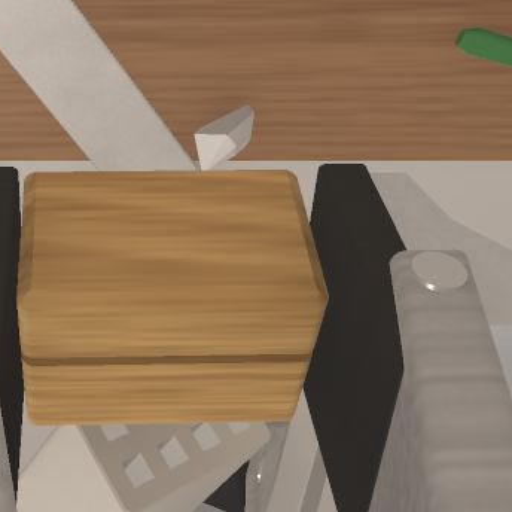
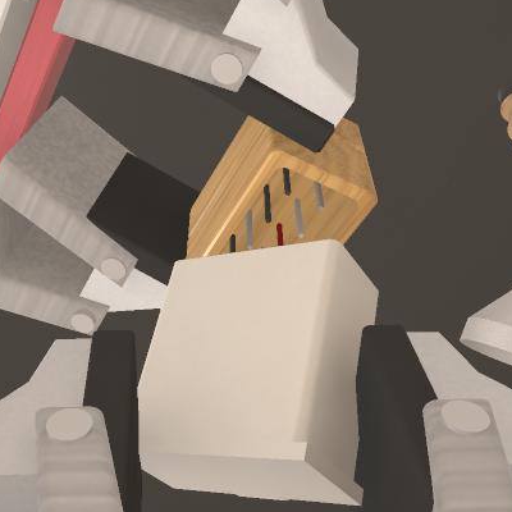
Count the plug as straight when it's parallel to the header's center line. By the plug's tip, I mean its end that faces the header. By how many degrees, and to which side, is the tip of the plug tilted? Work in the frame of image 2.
14° to the right

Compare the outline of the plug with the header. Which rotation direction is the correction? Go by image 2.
Counterclockwise

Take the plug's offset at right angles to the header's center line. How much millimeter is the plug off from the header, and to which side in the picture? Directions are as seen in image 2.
1 mm to the left

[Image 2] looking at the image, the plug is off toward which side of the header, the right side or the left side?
the left side

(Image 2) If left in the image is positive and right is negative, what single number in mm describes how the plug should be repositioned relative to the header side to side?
-1 mm

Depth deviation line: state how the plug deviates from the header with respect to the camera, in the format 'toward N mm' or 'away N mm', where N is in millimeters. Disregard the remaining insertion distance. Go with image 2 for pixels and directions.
toward 4 mm

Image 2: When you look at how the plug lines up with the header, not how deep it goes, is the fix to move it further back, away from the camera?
Yes

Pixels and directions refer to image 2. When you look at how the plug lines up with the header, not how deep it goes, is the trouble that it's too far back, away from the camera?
No

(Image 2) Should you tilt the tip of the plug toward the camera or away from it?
away

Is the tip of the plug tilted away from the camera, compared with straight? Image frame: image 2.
No

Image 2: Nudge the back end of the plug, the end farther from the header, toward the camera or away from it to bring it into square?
Toward the camera

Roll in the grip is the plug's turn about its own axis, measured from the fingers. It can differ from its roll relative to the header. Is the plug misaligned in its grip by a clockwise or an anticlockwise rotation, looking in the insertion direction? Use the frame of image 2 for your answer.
Anticlockwise
